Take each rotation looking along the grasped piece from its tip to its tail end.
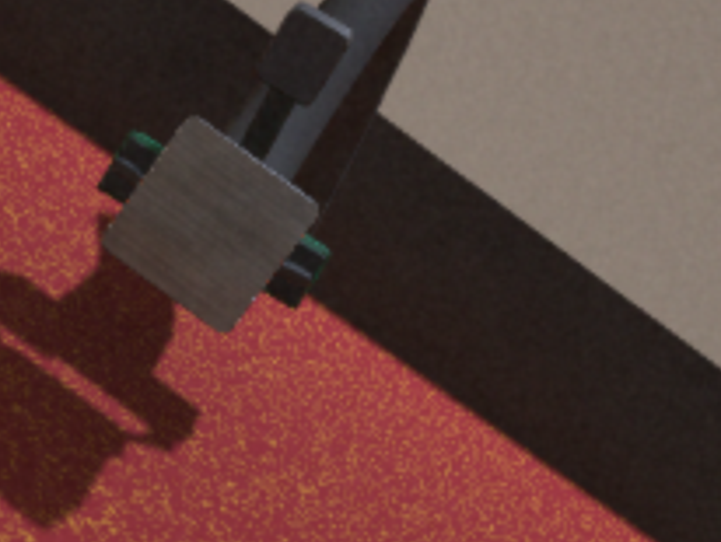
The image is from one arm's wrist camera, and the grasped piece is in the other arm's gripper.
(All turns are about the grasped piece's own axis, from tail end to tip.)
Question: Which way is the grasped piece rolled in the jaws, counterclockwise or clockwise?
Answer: Clockwise
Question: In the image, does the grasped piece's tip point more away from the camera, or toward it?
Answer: Toward
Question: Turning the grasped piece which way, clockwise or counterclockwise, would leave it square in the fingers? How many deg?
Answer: Counterclockwise, 5 deg
